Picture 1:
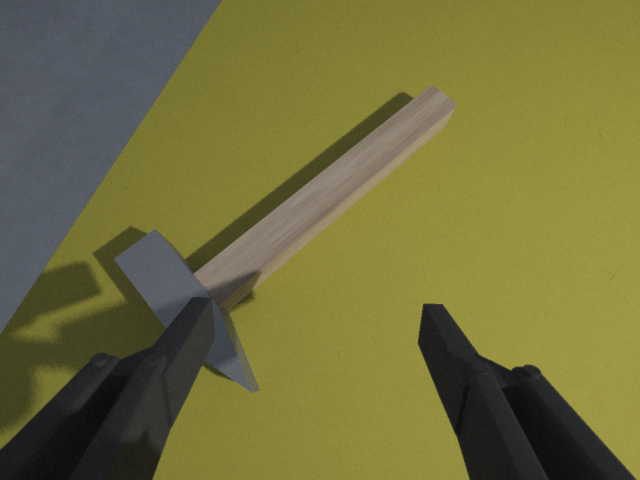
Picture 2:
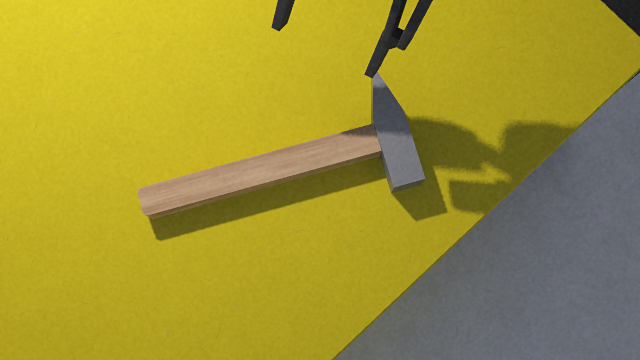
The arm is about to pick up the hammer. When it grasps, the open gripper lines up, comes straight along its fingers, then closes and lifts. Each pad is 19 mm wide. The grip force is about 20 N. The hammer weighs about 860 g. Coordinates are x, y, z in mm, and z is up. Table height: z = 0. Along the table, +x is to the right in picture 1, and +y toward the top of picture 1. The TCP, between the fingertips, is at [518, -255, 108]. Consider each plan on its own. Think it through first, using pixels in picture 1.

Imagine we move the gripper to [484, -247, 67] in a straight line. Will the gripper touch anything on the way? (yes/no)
Path of the gripper's tip: [317, 321] to [252, 314]
Height above the table: 108 mm to 67 mm
Nothing is in the way.
Answer: no

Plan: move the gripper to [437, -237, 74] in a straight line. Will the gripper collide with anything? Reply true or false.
Path of the gripper's tip: [317, 321] to [159, 292]
Height above the table: 108 mm to 74 mm
Nothing is in the way.
Answer: false
